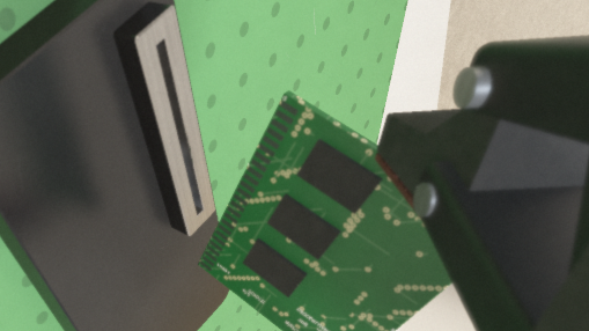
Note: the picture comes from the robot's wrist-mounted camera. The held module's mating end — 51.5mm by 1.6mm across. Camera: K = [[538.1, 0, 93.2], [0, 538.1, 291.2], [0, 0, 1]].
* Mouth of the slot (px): x=183, y=140
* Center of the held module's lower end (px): x=235, y=191
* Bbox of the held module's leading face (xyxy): [198, 92, 286, 262]
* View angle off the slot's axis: 54°
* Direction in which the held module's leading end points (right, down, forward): [-0.72, -0.62, 0.31]
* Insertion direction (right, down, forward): [-0.66, -0.44, 0.60]
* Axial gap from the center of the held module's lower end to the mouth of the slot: 20.9 mm
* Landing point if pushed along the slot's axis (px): x=165, y=163
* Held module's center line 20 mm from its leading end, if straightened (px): x=316, y=224

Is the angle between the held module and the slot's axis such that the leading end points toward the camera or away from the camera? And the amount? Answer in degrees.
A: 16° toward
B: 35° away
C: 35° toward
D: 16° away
A

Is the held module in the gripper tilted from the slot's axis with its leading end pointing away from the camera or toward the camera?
Toward

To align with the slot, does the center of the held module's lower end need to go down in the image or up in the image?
Up

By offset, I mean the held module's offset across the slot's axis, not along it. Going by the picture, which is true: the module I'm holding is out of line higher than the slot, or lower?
lower

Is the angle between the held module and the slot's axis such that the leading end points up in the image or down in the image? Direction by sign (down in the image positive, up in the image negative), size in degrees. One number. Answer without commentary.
-13

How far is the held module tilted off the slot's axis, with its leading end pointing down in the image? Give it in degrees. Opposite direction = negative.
-13

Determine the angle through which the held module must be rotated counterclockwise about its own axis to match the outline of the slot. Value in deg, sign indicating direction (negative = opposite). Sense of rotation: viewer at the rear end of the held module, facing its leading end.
18

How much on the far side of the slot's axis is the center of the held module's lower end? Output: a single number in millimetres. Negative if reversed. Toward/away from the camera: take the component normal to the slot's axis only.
-3.5

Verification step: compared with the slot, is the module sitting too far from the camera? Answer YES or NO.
NO
